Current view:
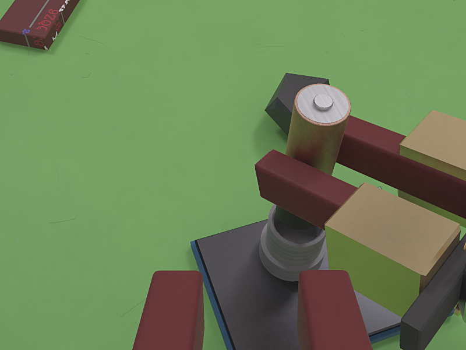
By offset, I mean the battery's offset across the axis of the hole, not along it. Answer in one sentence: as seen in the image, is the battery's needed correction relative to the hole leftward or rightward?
Its needed correction is rightward.
